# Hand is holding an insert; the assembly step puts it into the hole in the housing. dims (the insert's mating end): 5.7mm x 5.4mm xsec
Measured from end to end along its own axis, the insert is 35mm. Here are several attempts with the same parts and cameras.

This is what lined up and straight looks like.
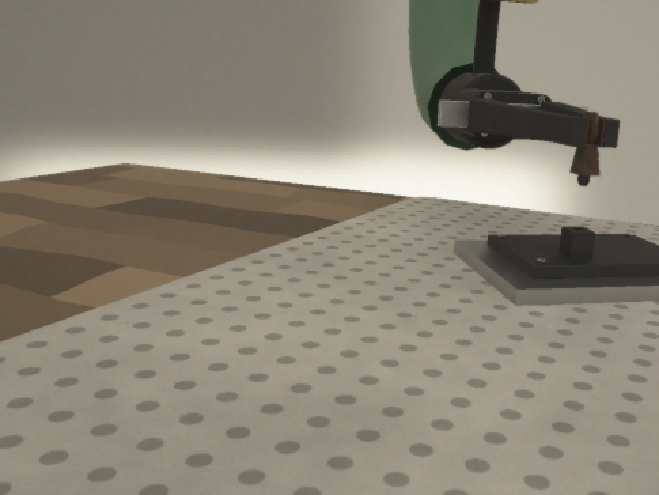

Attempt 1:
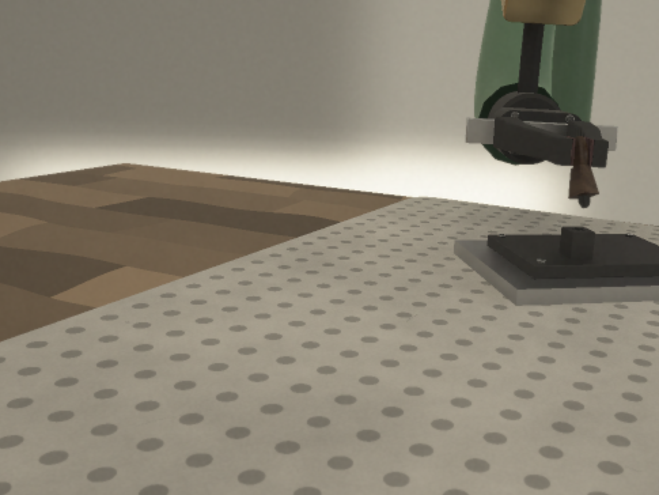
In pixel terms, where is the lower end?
(585, 207)

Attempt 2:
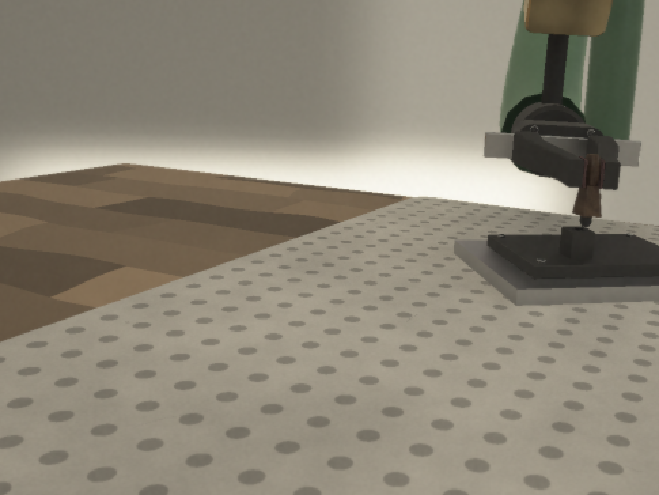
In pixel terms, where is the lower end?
(585, 226)

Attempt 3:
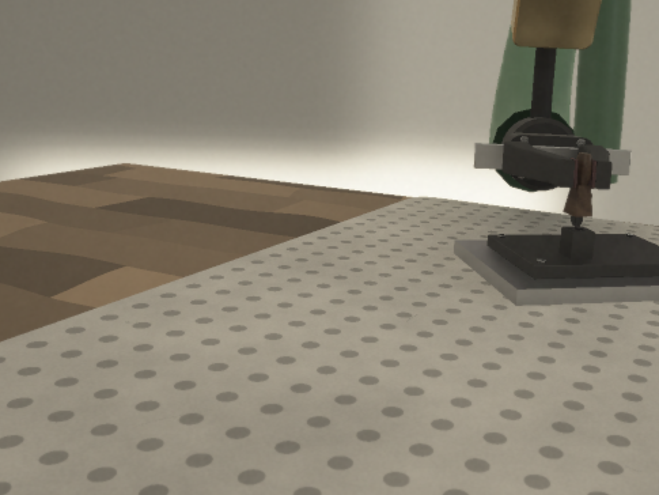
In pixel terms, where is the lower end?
(576, 225)
